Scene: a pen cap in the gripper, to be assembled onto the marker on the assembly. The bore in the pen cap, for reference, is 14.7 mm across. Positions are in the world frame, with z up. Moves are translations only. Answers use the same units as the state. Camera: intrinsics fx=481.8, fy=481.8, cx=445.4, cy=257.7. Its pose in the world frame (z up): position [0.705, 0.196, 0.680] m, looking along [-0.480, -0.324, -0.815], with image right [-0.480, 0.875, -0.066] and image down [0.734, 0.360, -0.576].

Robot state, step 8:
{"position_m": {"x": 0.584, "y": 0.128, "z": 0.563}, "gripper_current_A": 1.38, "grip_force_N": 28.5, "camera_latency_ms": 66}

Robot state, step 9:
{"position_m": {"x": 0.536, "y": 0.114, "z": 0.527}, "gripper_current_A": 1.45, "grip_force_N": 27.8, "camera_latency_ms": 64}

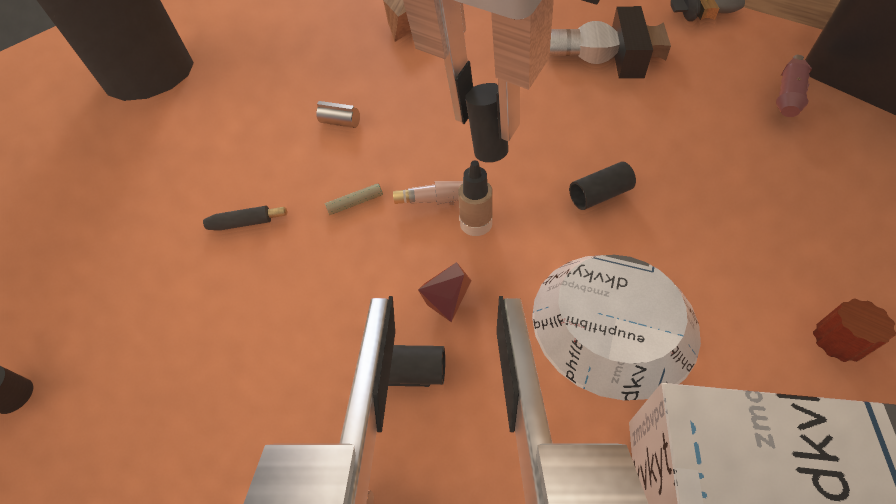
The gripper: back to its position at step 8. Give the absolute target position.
{"x": 0.584, "y": 0.128, "z": 0.563}

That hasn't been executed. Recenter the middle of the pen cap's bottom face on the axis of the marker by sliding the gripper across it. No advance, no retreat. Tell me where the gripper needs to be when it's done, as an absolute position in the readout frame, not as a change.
{"x": 0.545, "y": 0.109, "z": 0.527}
